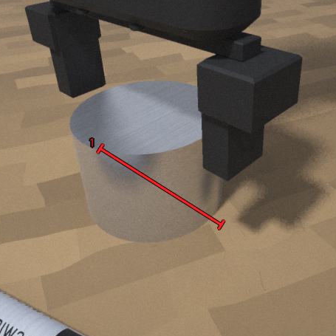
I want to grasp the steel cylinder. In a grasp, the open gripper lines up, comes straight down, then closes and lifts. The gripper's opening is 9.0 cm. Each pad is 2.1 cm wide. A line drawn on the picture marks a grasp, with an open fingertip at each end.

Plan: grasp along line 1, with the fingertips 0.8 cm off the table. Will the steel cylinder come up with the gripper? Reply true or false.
true
